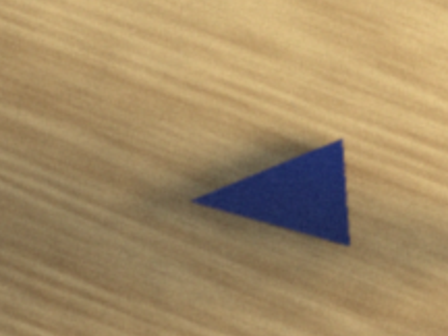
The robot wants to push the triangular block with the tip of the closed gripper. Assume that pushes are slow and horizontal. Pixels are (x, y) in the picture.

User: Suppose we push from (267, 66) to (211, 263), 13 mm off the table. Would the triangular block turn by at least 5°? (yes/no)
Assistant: yes
